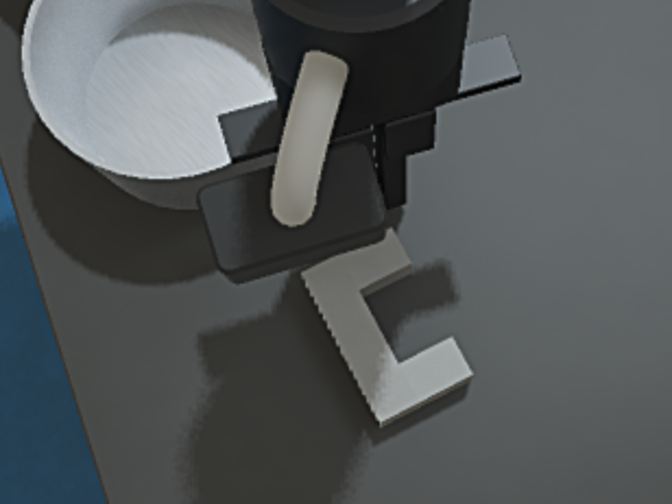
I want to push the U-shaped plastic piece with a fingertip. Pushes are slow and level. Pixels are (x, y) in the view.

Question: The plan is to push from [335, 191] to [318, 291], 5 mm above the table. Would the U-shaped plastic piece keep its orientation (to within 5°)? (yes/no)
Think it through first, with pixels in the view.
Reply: In the view, it goes mostly down.
The center of mass is at [378, 331].
The push's line passes left of the center of mass.
Pushing down, left of the center of mass, turns it counterclockwise.
Answer: no
